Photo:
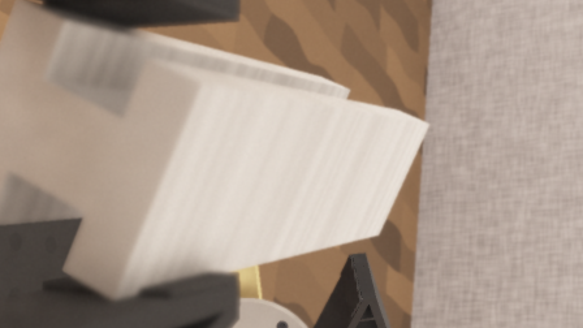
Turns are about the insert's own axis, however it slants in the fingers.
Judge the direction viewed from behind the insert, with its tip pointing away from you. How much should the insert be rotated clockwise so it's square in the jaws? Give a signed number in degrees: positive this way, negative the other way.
-25
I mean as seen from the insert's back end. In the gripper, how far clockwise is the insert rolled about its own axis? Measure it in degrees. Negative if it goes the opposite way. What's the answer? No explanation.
25
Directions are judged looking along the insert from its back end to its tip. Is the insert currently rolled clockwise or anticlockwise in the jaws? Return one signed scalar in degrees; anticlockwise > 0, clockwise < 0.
-25
